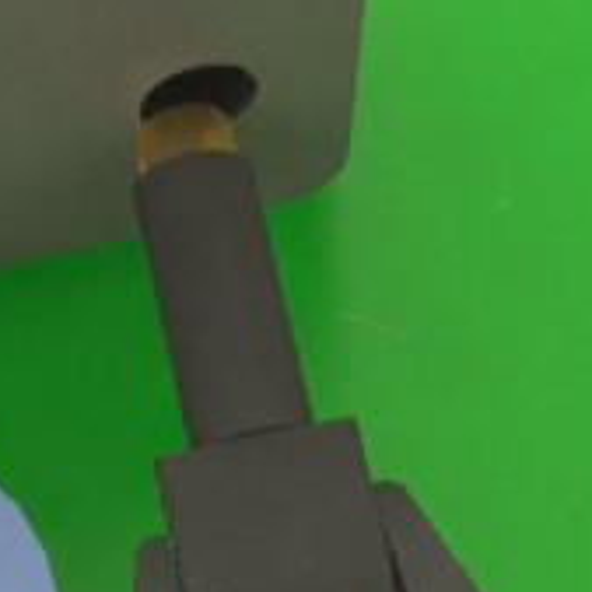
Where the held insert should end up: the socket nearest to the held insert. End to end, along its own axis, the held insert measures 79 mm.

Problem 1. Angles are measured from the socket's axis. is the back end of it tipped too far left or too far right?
left

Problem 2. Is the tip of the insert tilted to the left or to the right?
The tip is tilted to the right.

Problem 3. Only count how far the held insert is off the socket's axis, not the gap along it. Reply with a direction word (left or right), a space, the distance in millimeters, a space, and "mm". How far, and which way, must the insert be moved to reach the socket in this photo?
right 2.7 mm

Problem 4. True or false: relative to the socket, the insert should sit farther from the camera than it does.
False

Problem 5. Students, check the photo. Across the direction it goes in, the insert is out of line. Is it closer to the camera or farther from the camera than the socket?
Farther

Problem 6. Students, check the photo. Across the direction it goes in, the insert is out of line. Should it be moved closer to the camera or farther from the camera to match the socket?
Closer
